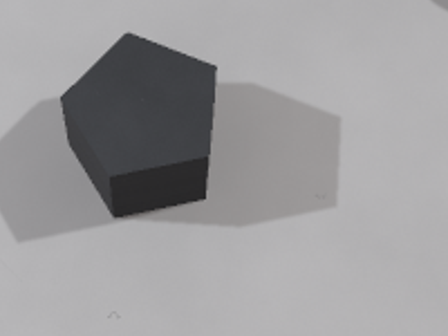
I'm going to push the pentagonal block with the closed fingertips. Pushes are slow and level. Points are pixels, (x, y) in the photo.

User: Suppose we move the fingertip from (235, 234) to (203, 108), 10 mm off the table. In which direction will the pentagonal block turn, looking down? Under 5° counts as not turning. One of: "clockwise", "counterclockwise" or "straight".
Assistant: counterclockwise
